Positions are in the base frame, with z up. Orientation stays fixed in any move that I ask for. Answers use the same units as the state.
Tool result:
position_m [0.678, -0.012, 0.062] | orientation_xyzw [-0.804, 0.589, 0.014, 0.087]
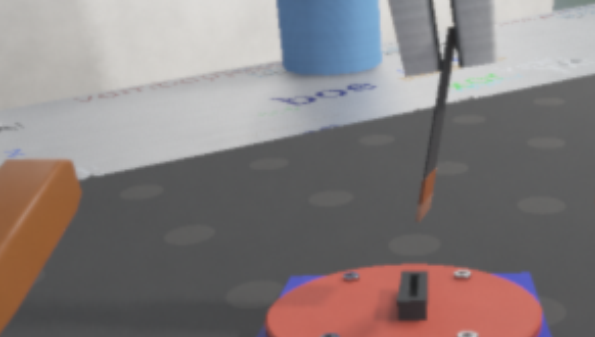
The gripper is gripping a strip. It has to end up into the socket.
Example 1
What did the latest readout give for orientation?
[-0.804, 0.589, 0.014, 0.087]

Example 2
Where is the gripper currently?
[0.678, -0.012, 0.062]
